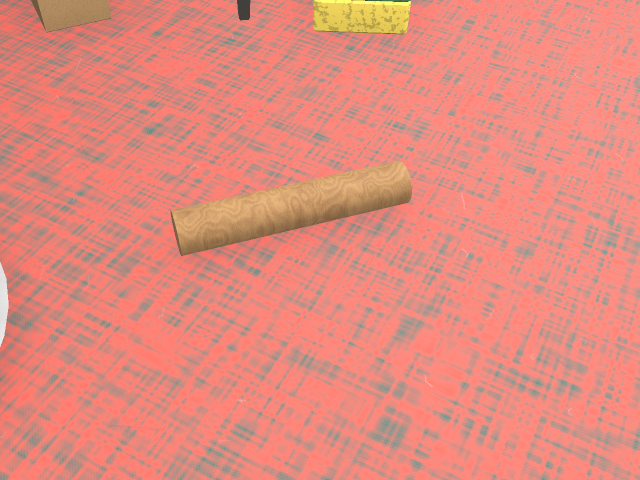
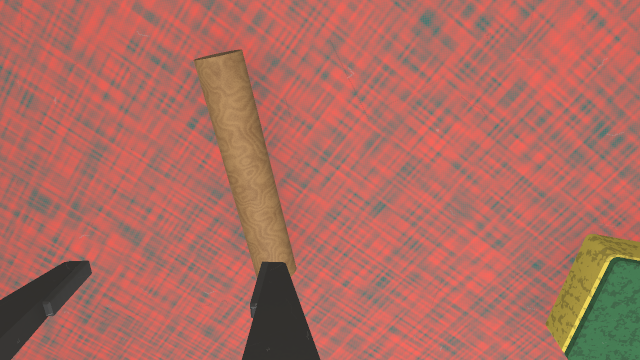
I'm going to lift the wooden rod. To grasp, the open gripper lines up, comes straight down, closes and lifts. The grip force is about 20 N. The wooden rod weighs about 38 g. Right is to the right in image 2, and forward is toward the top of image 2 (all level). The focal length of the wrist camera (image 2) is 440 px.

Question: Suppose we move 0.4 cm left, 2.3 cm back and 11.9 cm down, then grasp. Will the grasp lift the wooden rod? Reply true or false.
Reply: false

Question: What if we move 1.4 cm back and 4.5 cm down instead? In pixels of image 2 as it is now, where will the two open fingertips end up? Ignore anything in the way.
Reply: (159, 231) and (283, 231)

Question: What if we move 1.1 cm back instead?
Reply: (99, 300) and (264, 301)

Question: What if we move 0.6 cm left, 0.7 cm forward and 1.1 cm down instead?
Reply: (85, 225) and (246, 226)

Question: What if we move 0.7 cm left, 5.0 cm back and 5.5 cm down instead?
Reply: (163, 294) and (271, 295)

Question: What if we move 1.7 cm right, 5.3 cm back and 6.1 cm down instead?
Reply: (221, 292) and (327, 293)

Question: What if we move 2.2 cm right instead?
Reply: (170, 268) and (343, 269)
